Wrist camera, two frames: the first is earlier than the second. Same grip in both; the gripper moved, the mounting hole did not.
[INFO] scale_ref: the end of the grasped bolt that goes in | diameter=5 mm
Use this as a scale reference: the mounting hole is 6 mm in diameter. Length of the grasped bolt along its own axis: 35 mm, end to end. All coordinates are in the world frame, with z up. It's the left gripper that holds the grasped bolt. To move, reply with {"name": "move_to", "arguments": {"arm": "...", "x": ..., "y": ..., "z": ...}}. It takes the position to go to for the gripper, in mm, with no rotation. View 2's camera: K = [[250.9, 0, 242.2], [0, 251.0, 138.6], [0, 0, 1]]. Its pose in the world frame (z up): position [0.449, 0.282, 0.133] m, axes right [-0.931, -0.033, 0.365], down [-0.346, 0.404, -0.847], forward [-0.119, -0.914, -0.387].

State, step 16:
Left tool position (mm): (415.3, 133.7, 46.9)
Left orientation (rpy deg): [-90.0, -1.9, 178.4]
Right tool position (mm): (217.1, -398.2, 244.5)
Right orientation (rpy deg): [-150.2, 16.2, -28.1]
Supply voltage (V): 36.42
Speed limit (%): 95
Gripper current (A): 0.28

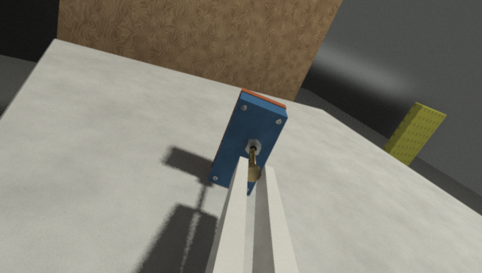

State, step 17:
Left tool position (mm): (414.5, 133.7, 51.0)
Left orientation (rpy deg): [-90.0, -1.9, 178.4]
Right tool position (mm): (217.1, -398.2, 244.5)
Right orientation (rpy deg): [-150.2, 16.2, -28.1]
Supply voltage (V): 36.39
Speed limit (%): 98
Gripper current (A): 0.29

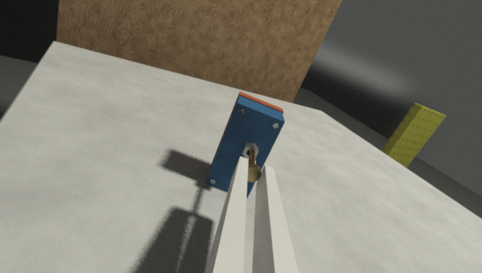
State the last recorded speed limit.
98%
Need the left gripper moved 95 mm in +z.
{"name": "move_to", "arguments": {"arm": "left", "x": 414.5, "y": 133.7, "z": 146.0}}
